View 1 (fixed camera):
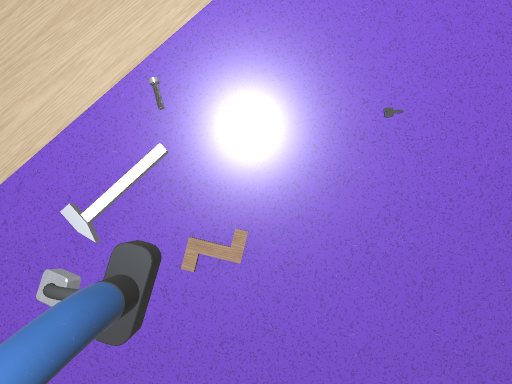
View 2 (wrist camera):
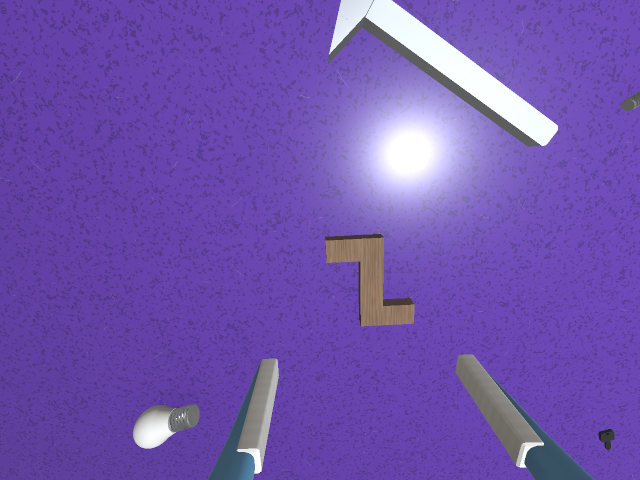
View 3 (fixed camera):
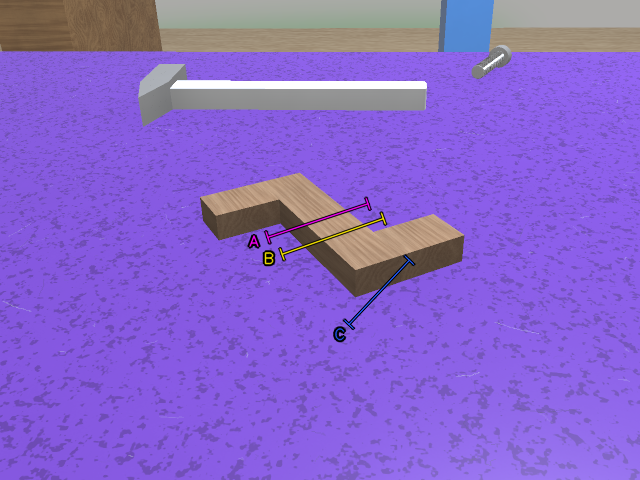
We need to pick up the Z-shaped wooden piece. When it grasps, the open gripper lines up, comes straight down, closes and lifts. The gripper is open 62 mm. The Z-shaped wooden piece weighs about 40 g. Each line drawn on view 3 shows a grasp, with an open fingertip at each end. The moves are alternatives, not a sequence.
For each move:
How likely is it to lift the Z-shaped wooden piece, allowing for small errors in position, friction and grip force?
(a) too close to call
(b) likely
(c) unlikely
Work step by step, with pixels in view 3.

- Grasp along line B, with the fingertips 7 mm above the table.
Open fingertips: (282, 254) and (383, 218)
Way in: clear.
The fingers overlap it by 8 mm from their tips.
Width at the pads: 24 mm
Once gripped, the pads press on it about 5° from head-on.
Weight: about 40 g
Center of mass: (324, 227), 10 mm horizontally from the middle of where it's gripped
The pads can hold that.
Answer: b

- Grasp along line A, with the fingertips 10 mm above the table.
Open fingertips: (267, 237) and (367, 203)
Way in: clear.
The fingers overlap it by 5 mm from their tips.
Width at the pads: 24 mm
Once gripped, the pads press on it about 5° from head-on.
Weight: about 40 g
Center of mass: (324, 227), 4 mm horizontally from the middle of where it's gripped
The pads can hold that.
Answer: b
